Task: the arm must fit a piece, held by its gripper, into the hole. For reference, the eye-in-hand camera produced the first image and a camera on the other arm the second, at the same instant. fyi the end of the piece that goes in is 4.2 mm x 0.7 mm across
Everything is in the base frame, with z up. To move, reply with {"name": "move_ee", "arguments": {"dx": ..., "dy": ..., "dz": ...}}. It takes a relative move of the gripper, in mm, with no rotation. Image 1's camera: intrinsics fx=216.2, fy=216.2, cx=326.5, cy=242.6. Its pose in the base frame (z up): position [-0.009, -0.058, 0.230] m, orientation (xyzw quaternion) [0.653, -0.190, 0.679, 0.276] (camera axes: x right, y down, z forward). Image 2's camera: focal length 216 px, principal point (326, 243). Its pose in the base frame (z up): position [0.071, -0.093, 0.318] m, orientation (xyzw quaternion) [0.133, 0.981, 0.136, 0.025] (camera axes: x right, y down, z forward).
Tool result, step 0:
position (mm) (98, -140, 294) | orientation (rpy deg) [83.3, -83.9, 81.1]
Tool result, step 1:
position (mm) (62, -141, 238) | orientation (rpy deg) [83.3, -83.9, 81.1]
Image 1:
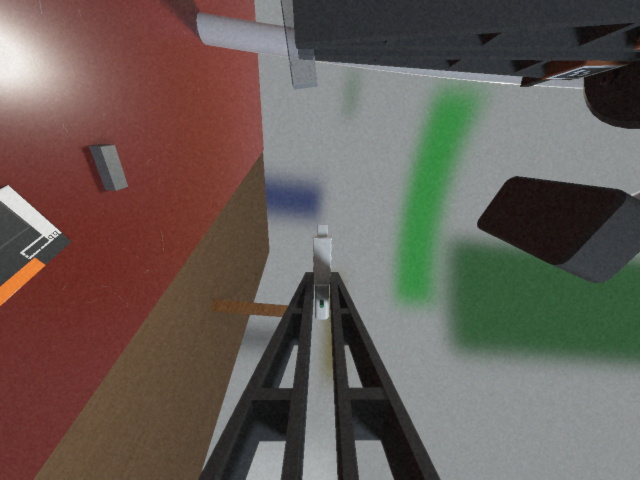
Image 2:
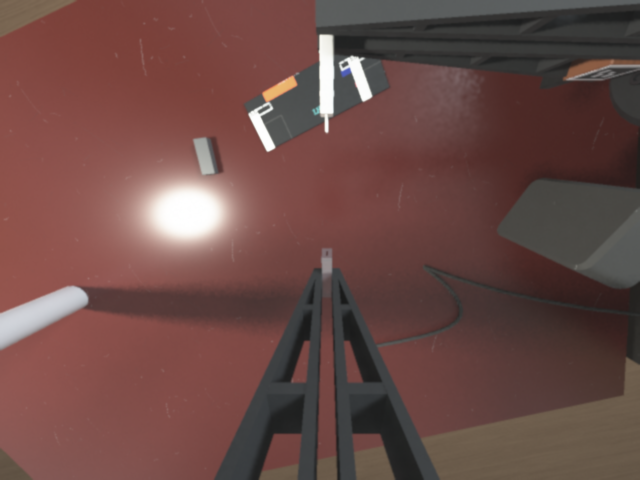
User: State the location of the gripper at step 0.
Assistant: (98, -140, 294)
